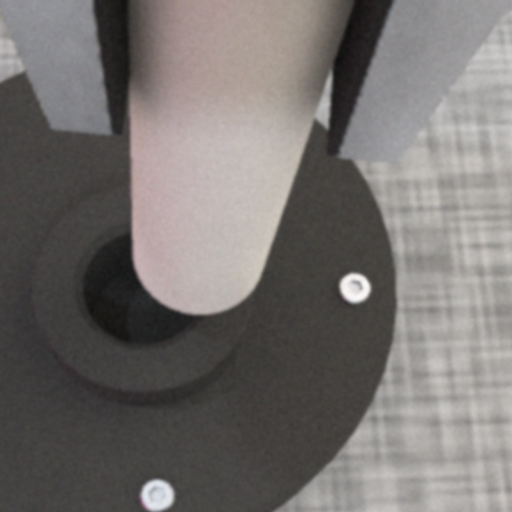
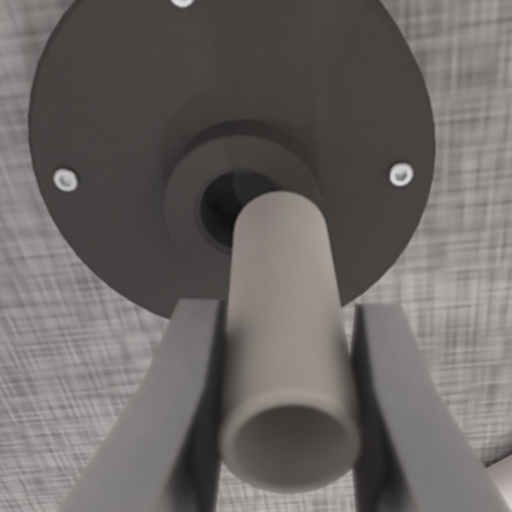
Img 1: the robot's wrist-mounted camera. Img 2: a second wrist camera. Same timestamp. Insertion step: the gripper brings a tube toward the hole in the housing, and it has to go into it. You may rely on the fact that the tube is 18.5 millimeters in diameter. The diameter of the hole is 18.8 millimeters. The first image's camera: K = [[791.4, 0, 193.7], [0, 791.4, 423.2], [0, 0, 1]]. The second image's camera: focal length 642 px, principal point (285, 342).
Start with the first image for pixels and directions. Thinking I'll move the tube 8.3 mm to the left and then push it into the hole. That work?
Not yet. Swing the tube's tail end 3° to the left, pivoting on its leading end. Then make that move, and slide it straight in.
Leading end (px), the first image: (199, 252)
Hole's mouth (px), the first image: (143, 283)
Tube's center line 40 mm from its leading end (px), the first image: (229, 54)
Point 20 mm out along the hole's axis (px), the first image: (136, 222)
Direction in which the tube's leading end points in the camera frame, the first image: [-0.06, 0.25, 0.97]
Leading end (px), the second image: (280, 235)
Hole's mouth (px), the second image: (243, 214)
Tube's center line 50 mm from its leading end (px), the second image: (288, 401)
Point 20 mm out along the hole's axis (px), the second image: (236, 263)
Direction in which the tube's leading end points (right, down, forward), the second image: [-0.03, -0.59, 0.81]
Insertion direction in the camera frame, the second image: [0.01, -0.61, 0.79]
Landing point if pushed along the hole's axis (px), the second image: (281, 211)
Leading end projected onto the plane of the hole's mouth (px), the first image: (197, 282)
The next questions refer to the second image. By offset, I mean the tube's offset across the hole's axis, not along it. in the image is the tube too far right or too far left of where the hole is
too far right
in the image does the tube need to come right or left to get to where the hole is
left
